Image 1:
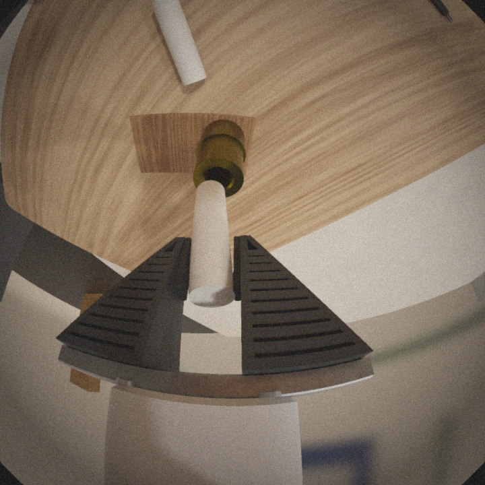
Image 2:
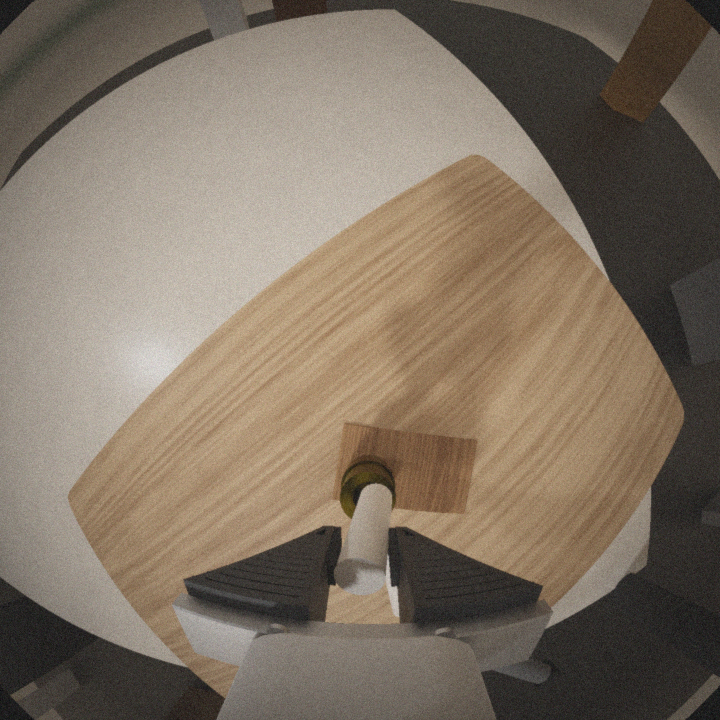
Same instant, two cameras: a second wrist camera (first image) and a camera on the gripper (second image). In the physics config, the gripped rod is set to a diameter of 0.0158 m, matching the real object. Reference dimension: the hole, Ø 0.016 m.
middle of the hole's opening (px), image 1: x=218, y=179
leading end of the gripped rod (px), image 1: x=210, y=192
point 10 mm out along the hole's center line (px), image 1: x=217, y=190
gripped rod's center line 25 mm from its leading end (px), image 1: x=210, y=221
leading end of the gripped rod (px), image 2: x=376, y=498
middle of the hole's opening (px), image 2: x=367, y=498
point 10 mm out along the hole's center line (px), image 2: x=367, y=504
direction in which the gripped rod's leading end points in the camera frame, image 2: [0.13, 0.04, 0.99]
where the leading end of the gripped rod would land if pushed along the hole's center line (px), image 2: x=375, y=494
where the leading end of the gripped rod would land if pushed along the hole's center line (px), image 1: x=211, y=183

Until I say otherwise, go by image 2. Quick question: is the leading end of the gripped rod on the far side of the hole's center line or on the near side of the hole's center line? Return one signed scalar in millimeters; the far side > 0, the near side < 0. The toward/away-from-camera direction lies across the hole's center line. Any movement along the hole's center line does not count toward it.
-2.5

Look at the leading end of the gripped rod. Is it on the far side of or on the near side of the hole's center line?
near side

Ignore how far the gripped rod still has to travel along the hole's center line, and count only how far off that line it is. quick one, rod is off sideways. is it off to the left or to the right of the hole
to the right

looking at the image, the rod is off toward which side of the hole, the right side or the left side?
the right side

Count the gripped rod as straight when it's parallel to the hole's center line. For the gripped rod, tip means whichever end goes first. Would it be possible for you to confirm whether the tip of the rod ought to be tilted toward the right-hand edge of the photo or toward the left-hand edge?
It ought to be tilted toward the left-hand edge.

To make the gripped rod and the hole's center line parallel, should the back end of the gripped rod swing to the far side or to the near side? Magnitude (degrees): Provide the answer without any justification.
8 deg to the near side
